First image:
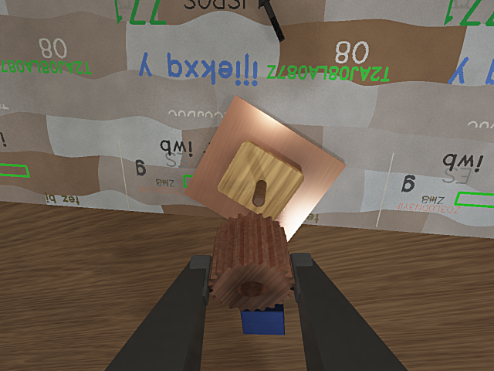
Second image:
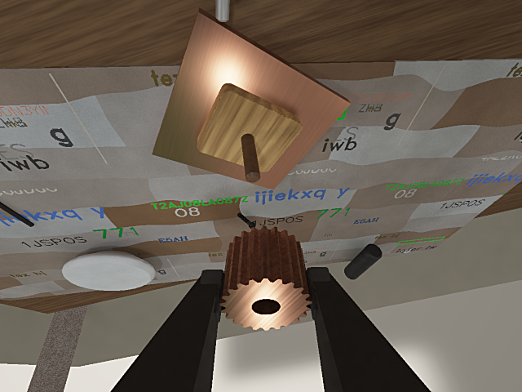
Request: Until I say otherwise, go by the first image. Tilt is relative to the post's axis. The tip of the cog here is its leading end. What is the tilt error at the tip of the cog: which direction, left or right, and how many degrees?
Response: Left, 9°
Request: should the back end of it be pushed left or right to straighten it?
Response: left
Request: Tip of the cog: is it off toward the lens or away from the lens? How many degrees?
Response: Toward the lens, 16°
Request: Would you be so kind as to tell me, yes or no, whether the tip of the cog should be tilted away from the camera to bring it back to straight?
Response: Yes
